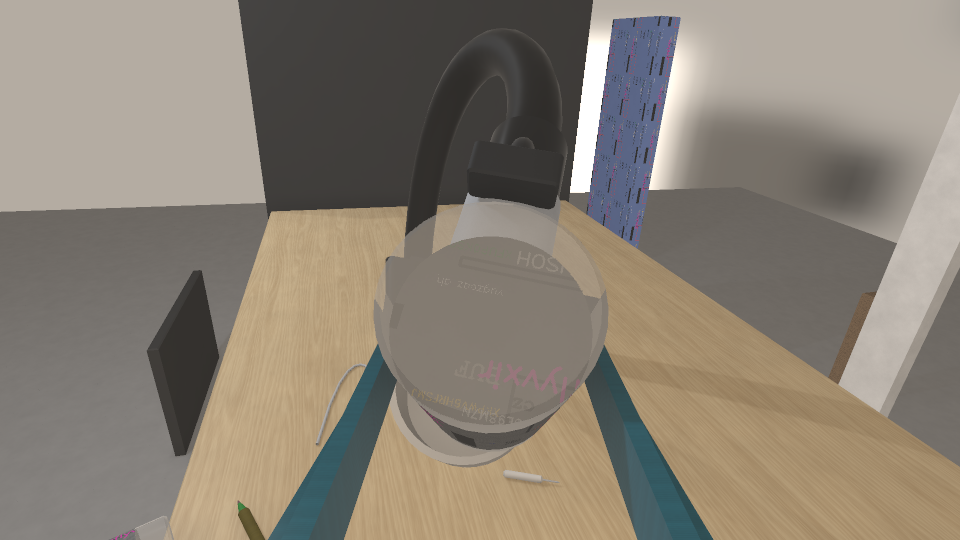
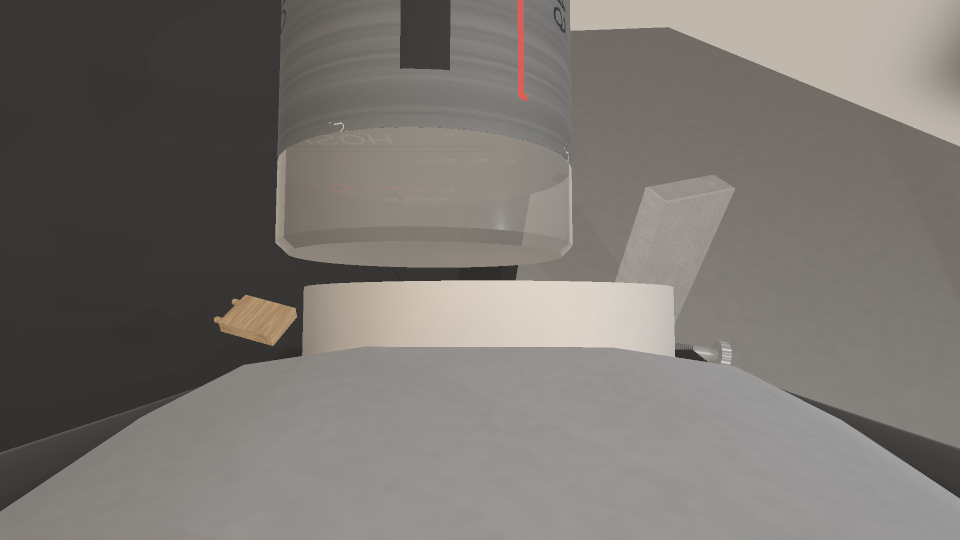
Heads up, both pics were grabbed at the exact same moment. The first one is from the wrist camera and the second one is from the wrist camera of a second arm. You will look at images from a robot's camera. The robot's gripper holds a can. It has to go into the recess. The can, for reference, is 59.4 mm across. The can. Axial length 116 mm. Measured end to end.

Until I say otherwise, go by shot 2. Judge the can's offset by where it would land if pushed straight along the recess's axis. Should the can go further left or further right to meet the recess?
right
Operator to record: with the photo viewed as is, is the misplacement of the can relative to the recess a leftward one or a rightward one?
Leftward
